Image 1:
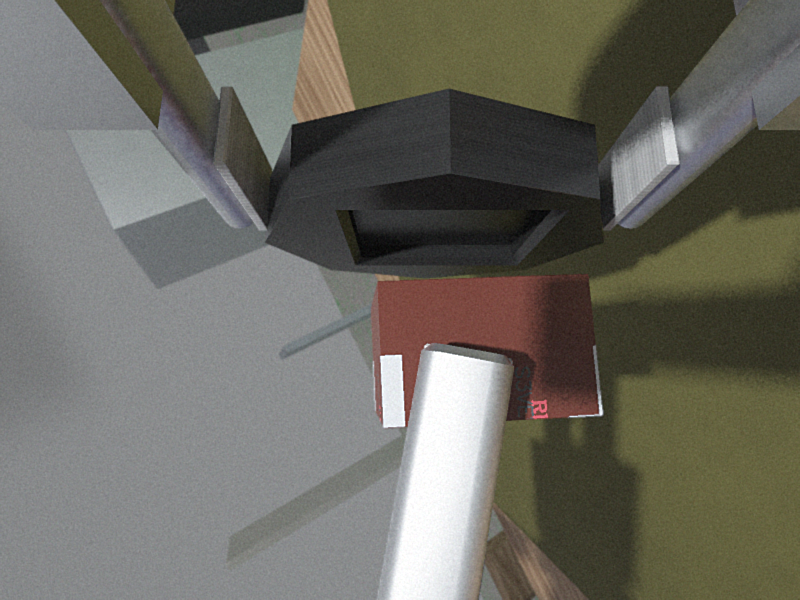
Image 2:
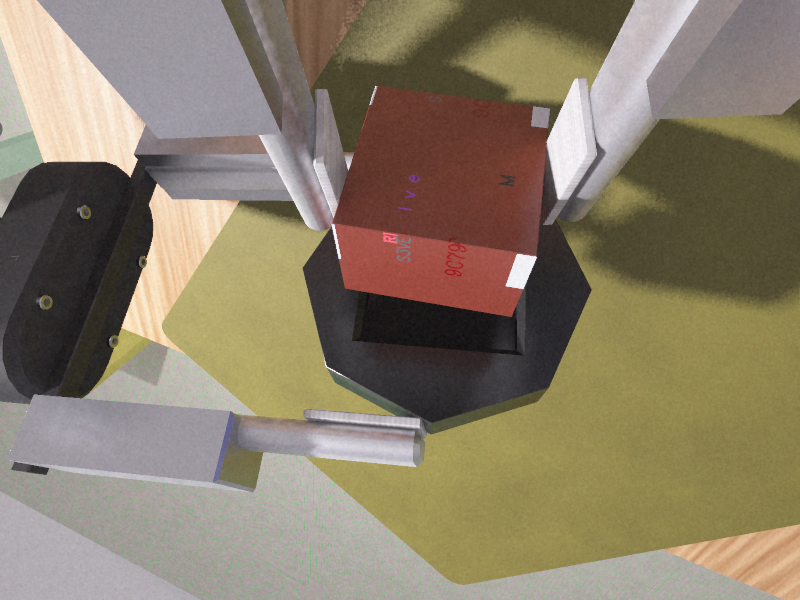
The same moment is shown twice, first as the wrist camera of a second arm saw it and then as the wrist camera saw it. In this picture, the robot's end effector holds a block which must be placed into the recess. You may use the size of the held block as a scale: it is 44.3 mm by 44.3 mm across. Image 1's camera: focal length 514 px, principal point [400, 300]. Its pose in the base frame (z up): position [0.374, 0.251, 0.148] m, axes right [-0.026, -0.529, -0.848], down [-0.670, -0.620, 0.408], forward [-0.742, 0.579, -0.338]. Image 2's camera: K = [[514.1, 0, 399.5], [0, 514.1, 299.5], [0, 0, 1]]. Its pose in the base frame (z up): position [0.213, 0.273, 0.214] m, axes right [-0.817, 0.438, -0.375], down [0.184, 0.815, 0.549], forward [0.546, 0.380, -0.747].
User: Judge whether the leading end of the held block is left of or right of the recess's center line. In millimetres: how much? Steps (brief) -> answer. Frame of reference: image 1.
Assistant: Leading end at [462, 293], recess at [442, 242]
Gap along the axis ≈ 13.5 mm
Pushed straight in, it lands at [461, 241]
Its miss has a component of 18.8 px right
Scale that way ≈ 3.96 px/mm
Offset = 18.8 / 3.96 = 4.7 mm
=> right, 4.7 mm

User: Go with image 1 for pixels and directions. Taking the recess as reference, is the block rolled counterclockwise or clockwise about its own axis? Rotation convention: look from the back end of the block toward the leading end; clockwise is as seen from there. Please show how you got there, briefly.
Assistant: Across its leading end, its midline runs from [373, 296] to [549, 290]
Matched to the recess, that would run from [373, 297] to [551, 289]
So it's rolled about 5° clockwise
=> clockwise

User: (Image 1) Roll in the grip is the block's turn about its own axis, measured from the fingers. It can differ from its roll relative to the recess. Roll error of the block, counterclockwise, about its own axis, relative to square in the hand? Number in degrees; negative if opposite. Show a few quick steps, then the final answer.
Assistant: Across its leading end, its midline runs from [373, 296] to [549, 290]
Square in the fingers, that would run from [374, 299] to [554, 287]
So it's rolled about 12° clockwise
=> -12

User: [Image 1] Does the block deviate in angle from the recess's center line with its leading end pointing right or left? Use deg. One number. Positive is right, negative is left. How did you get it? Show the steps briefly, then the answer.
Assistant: Leading end at [462, 293]
10 mm back along its center line: [465, 333]
If it were straight, that would be at [463, 333]
The difference has a component of 1.9 px right
At about 4.11 px/mm, that's 1.9 / 4.11 = 0.5 mm
Its back end leans asin(0.5 / 10) = 3° that way, so its leading end points left
=> -3

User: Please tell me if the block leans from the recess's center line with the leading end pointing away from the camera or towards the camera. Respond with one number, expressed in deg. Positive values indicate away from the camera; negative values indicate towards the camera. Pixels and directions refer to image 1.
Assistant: -2

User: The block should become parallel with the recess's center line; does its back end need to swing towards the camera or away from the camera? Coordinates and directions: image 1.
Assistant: towards

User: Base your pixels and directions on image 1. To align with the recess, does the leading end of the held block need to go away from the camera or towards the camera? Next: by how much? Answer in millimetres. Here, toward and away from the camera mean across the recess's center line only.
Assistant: away, 1.2 mm

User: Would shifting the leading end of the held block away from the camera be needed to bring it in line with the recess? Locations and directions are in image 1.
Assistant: yes
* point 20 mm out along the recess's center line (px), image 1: [443, 320]
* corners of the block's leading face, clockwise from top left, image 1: [377, 280], [588, 273], [521, 302], [370, 308]
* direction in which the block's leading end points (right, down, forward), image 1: [-0.05, -0.99, 0.14]
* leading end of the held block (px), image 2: [440, 234]
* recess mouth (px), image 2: [443, 271]
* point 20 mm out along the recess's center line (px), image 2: [445, 236]
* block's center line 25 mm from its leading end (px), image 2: [446, 174]
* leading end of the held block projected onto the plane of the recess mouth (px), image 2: [439, 258]

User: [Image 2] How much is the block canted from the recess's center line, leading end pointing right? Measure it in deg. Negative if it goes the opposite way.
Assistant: -2
